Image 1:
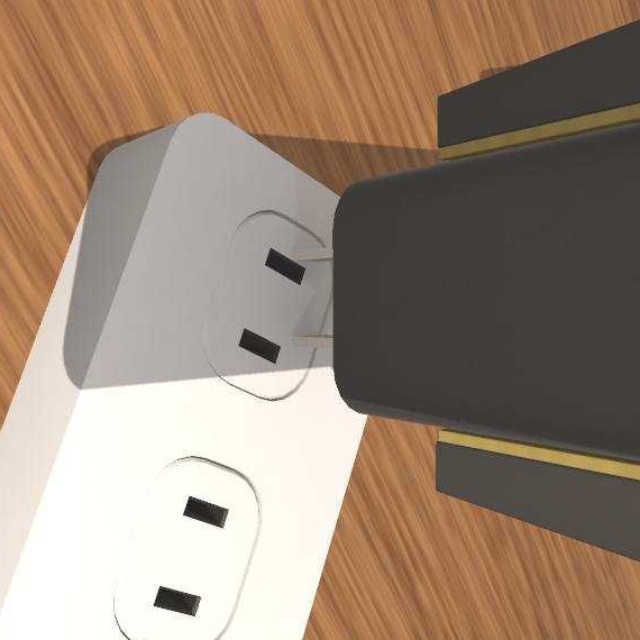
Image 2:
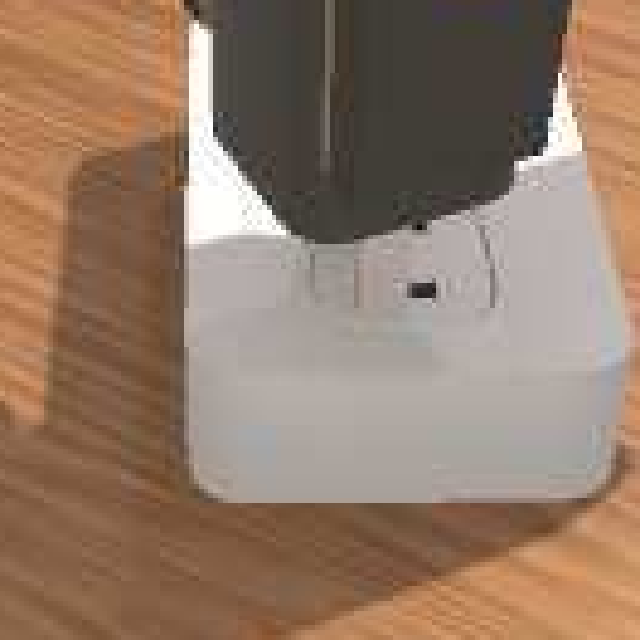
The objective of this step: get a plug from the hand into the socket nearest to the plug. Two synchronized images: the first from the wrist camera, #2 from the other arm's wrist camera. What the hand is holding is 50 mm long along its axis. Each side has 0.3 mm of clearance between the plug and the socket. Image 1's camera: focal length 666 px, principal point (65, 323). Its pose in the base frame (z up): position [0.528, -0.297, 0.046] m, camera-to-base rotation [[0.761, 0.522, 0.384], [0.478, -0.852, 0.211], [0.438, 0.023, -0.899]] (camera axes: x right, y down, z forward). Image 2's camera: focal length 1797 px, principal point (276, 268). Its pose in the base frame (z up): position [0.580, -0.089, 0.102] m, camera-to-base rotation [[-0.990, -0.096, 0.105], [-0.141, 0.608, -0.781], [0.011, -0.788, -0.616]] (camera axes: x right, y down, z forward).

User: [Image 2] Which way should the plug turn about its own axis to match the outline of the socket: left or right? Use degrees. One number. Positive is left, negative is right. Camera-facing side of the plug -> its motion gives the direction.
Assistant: 23

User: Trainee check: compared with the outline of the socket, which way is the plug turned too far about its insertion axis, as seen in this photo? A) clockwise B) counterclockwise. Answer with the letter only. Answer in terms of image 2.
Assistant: B

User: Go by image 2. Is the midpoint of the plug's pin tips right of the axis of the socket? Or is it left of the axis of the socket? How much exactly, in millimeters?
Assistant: left, 5.1 mm

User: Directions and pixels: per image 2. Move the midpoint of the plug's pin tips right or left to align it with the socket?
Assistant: right

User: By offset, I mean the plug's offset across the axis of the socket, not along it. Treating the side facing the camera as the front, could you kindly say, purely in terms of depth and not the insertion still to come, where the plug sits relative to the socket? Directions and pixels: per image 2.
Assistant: In front of it

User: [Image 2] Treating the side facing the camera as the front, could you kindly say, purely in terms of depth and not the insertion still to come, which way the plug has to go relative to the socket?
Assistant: Toward the back
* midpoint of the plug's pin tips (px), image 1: (306, 298)
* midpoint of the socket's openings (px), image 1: (272, 306)
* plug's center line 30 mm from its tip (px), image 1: (513, 294)
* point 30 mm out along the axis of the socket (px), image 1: (473, 305)
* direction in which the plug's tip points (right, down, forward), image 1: [-0.44, -0.02, 0.90]
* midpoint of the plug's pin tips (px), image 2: (355, 274)
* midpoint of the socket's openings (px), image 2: (400, 256)
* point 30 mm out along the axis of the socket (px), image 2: (415, 36)
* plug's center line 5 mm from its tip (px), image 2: (357, 240)
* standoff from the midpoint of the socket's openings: 0.2 mm
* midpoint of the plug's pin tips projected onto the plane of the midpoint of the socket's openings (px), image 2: (355, 275)
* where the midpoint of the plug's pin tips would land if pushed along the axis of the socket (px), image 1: (305, 298)
